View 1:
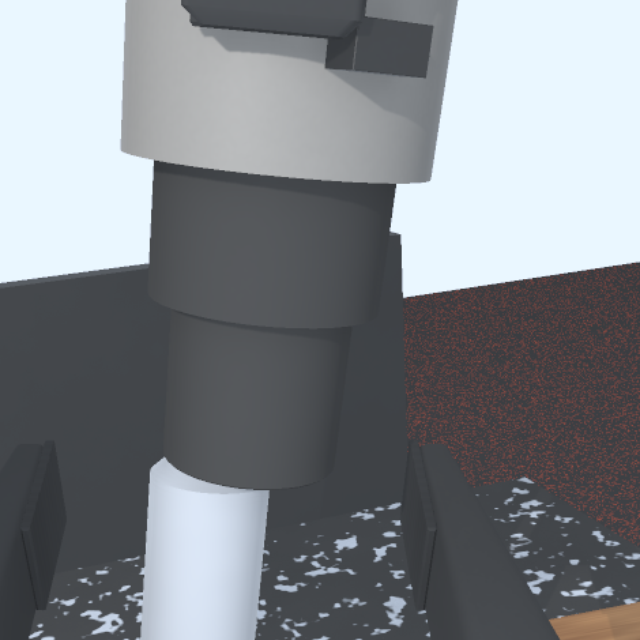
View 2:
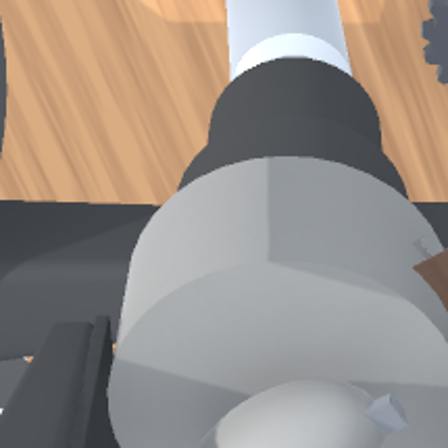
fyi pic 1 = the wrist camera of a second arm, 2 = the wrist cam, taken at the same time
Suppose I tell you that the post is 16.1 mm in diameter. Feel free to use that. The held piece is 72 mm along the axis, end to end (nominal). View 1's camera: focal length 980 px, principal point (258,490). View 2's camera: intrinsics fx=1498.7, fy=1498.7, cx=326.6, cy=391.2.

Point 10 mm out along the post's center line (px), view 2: (298,134)
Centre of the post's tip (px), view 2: (293,97)
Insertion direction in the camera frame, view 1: [-0.09, 0.95, 0.31]
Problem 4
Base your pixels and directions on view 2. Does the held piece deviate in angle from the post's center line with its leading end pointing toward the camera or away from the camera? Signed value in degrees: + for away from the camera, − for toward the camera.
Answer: 0
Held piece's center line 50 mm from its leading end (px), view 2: (287,367)
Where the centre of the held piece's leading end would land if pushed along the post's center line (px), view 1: (248,464)
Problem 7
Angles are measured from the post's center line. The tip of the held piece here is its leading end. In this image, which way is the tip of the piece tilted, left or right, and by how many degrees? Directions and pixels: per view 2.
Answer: Right, 4 degrees
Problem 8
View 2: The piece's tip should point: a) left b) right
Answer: a
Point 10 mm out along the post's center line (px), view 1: (217,386)
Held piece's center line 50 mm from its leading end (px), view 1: (287,44)
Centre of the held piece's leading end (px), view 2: (295,134)
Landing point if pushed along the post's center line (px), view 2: (294,131)
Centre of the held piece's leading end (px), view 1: (248,457)
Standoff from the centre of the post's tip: 1.0 mm
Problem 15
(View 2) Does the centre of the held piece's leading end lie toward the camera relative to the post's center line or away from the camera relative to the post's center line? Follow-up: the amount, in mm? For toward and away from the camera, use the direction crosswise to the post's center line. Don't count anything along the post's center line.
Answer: Away, 4.9 mm
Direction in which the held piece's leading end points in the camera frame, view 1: [-0.09, 0.92, 0.38]
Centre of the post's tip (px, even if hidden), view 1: (211,460)
